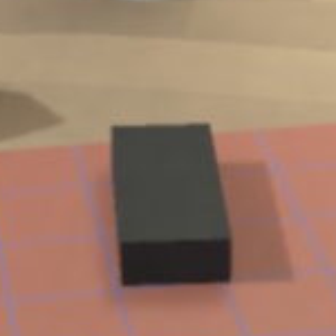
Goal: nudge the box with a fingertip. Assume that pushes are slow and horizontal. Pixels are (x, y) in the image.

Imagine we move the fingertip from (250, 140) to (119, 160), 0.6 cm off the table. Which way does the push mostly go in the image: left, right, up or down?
left

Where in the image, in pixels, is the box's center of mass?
(167, 200)

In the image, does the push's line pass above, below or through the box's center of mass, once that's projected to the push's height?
Above it

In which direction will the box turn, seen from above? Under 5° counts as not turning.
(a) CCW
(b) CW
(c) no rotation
a
